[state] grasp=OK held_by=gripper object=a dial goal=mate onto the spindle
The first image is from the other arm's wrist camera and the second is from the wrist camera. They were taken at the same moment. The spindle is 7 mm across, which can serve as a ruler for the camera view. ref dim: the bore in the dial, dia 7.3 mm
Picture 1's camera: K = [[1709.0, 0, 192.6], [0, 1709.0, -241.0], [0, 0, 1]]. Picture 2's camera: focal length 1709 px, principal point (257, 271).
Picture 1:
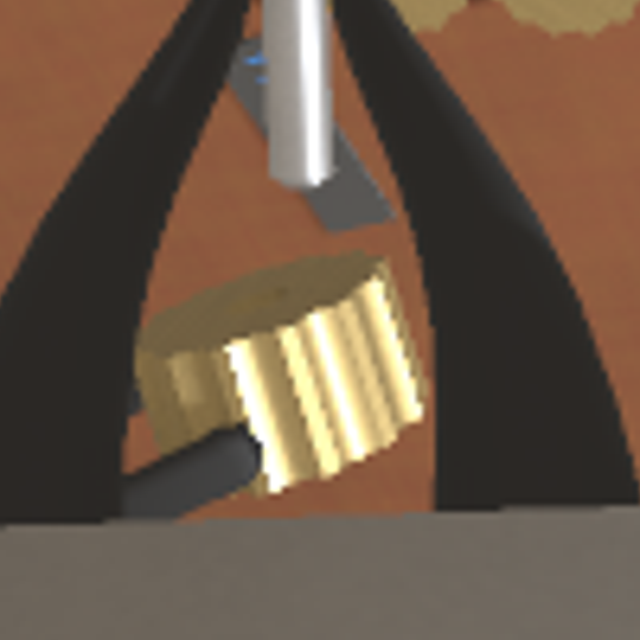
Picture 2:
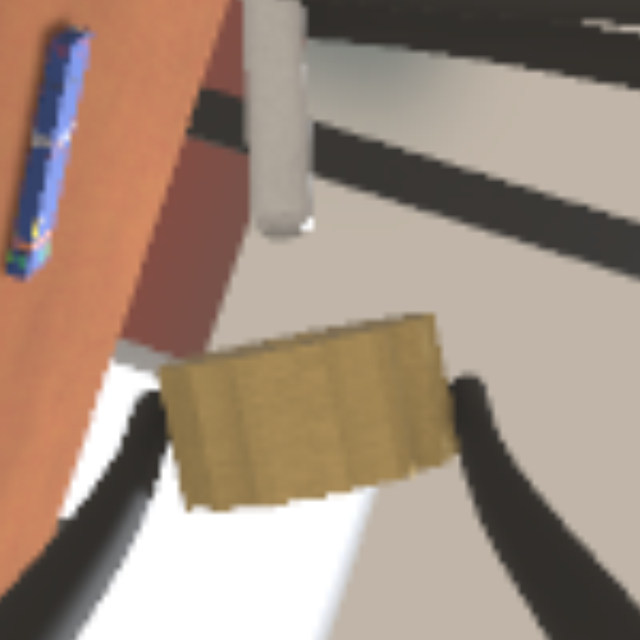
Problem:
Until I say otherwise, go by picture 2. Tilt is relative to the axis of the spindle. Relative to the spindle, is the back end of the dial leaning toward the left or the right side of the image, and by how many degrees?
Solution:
Toward the right side, 8 degrees

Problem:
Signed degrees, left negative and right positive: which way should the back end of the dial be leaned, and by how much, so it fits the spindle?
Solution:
-8°

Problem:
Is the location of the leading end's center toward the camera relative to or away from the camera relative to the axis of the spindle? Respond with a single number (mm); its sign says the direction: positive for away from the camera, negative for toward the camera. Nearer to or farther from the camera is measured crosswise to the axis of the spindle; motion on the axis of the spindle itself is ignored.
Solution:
-5.7

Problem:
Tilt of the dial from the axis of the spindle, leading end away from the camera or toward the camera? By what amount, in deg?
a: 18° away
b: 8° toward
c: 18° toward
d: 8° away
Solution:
c

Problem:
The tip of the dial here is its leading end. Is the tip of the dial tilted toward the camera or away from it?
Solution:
toward

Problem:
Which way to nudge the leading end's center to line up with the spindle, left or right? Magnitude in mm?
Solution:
Left, 0.5 mm
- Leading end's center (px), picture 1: (255, 301)
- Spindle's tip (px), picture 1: (302, 180)
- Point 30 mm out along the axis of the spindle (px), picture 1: (314, 439)
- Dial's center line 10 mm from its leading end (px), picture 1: (283, 390)
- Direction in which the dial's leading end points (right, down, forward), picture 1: [-0.31, -0.95, 0.07]
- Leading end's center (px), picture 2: (293, 340)
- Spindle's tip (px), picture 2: (283, 232)
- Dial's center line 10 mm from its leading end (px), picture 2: (312, 432)
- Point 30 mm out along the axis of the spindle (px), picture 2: (297, 500)
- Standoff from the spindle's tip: 13.9 mm
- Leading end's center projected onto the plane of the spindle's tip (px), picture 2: (287, 215)
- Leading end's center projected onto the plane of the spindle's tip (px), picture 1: (249, 180)

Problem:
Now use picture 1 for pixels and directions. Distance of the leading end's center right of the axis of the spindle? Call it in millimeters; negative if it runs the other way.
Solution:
-5.7

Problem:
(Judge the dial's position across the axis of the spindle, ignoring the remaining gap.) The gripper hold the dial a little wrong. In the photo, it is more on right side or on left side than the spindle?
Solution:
Left side
